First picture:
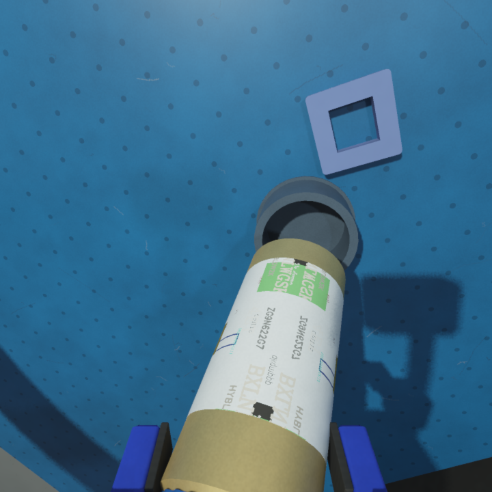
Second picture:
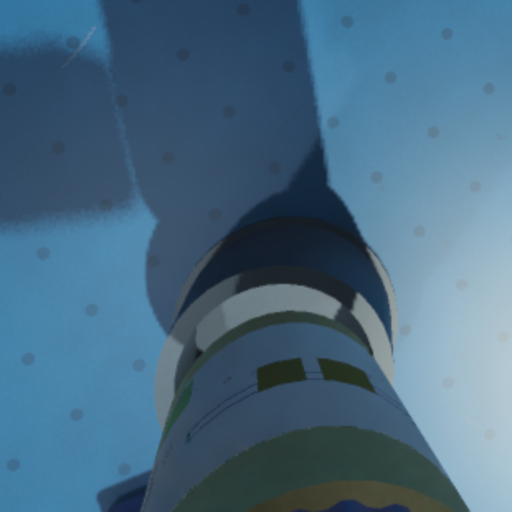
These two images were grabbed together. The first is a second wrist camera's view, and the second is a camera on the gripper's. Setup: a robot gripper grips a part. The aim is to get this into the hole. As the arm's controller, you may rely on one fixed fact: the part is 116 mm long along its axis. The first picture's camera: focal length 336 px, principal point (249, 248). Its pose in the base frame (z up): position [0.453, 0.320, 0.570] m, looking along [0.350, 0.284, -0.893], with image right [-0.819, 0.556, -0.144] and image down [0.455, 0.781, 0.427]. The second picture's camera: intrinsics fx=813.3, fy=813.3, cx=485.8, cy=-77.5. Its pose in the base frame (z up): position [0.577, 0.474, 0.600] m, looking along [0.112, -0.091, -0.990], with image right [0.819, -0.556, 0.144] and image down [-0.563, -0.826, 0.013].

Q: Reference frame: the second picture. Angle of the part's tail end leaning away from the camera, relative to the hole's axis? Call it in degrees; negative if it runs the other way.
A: -17
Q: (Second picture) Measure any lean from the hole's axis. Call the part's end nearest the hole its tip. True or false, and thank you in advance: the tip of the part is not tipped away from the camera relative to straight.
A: False
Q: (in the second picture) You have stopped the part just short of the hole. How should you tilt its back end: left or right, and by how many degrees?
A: Left, 5°
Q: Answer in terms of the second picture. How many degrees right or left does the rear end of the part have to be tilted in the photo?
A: 5° left.
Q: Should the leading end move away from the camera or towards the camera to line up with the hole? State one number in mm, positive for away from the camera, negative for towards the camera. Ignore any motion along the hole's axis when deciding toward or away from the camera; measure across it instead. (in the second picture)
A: 6
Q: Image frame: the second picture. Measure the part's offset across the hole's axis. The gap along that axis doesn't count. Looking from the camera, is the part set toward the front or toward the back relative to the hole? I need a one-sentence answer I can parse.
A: It is set toward the front.
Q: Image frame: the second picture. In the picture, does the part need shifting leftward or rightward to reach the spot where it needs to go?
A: It needs shifting leftward.
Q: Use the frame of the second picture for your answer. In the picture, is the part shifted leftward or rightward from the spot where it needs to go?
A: It's shifted rightward.
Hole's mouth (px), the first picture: (304, 242)
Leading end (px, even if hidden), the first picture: (297, 272)
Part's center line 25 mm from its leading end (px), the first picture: (287, 310)
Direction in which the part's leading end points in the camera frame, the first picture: [0.28, -0.64, 0.72]
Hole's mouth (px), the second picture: (276, 381)
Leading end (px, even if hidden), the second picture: (279, 427)
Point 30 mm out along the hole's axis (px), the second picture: (260, 462)
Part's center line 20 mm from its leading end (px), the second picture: (284, 460)
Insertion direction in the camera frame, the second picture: [-0.14, -0.01, 0.99]
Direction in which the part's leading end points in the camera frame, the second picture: [-0.28, 0.25, 0.93]
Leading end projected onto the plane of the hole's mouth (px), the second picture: (291, 360)
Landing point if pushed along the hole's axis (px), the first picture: (298, 249)
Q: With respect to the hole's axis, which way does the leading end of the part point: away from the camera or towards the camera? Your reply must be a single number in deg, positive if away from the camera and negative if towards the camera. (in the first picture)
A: -15
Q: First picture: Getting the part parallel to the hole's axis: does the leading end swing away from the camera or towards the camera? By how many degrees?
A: 15° away
